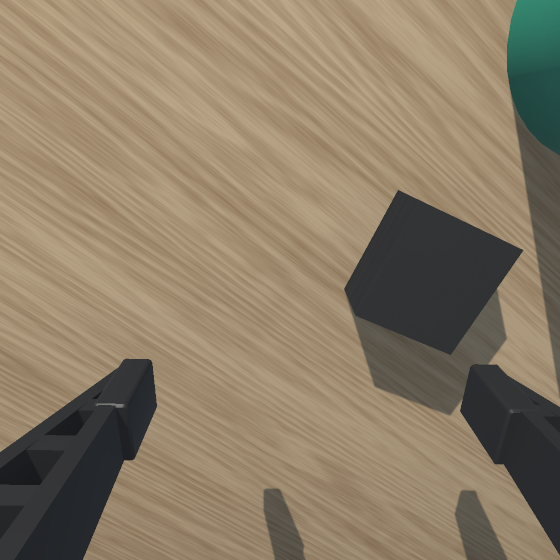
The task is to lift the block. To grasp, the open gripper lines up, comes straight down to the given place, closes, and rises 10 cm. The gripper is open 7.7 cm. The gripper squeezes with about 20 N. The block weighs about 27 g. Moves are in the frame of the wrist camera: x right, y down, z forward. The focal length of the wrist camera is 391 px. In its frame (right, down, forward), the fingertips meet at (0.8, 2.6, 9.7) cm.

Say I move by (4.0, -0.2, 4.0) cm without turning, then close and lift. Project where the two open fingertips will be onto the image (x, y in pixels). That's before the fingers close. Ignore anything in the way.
(305, 347) and (522, 350)

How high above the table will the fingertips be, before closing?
1.1 cm

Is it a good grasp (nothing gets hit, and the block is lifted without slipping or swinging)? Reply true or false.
false

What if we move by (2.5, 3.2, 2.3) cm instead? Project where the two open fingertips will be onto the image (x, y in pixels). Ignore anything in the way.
(262, 467) and (511, 470)

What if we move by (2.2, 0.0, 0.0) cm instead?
(243, 383) and (551, 388)

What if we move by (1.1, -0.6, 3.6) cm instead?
(222, 337) and (448, 341)
